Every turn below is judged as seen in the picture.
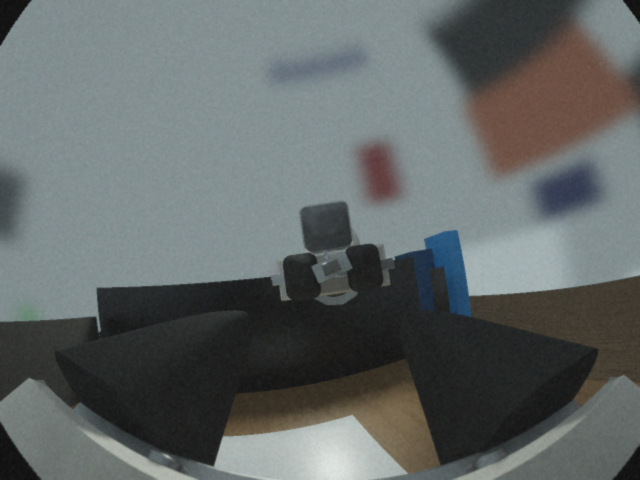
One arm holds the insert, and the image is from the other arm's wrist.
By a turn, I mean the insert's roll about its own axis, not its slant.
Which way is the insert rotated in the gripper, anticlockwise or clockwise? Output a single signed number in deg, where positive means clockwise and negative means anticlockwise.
-15.9
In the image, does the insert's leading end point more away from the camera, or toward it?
Toward
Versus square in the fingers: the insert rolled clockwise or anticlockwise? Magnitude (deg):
15.9° anticlockwise
